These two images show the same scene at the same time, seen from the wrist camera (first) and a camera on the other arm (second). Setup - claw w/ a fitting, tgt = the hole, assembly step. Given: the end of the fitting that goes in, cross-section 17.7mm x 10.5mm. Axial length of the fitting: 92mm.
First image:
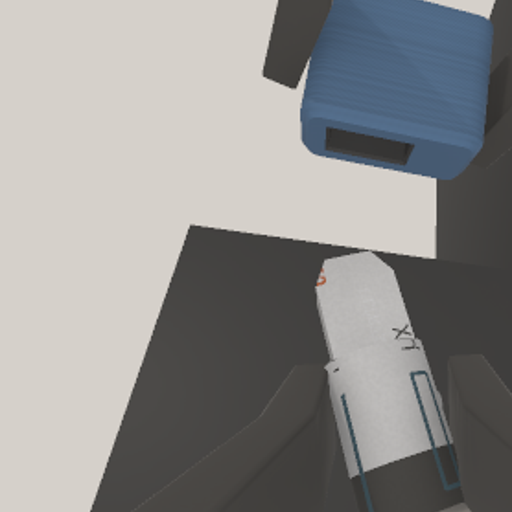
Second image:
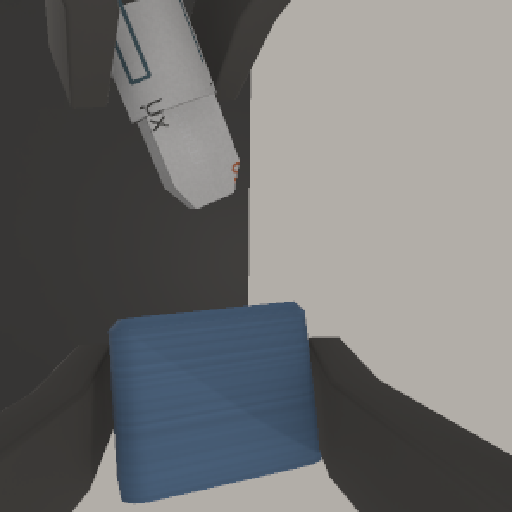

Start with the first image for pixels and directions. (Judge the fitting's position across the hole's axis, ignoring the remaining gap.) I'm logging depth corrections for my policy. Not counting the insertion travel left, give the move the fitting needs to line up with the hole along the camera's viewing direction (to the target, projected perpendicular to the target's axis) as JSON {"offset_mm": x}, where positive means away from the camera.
{"offset_mm": -5.5}
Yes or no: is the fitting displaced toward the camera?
No
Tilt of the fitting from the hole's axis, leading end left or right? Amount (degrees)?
22 degrees left
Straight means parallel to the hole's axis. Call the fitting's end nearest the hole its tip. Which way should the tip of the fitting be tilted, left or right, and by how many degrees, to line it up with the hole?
Right, 22 degrees
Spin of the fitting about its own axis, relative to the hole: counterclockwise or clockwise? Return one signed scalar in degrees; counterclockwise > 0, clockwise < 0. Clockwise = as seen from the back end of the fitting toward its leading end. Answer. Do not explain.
2
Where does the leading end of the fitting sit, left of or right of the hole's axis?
Left
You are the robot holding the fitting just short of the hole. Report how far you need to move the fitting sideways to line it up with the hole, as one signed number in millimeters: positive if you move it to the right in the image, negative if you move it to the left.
+1.0 mm
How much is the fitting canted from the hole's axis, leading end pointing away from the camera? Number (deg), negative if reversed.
15
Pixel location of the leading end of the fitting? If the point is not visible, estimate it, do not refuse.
(347, 261)
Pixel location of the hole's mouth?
(368, 147)
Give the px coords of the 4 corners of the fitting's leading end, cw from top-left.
(324, 259), (369, 250), (367, 262), (325, 271)
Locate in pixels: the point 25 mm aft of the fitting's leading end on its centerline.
(374, 359)
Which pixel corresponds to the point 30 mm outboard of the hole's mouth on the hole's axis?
(350, 267)
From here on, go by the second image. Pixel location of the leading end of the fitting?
(211, 200)
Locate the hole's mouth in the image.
(224, 308)
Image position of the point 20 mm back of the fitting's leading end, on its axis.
(181, 124)
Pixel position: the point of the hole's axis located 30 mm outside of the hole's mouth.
(213, 185)
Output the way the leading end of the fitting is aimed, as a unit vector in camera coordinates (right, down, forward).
[0.34, 0.91, 0.23]
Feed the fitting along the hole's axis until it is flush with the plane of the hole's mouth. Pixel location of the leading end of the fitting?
(221, 309)
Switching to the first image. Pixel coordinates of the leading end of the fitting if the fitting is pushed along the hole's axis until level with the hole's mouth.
(363, 155)
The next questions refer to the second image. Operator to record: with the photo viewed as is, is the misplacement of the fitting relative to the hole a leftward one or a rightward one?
Leftward
